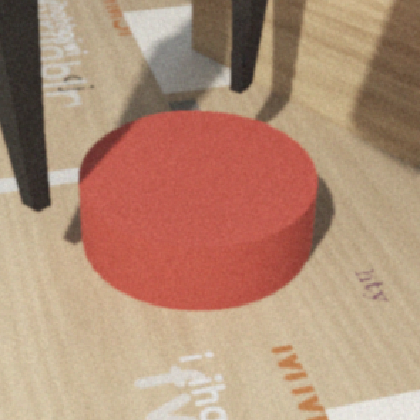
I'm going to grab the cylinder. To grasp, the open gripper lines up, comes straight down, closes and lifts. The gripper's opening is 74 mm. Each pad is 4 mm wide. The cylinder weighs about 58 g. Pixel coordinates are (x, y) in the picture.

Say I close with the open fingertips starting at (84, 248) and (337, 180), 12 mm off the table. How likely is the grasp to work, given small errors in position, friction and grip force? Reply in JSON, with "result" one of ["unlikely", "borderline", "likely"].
{"result": "likely"}
